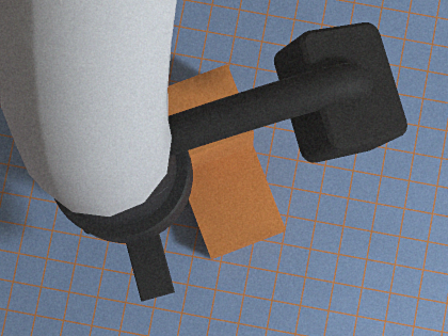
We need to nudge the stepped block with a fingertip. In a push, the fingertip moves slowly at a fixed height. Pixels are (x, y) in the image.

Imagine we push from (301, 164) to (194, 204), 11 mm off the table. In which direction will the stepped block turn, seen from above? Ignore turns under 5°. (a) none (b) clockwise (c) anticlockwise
b
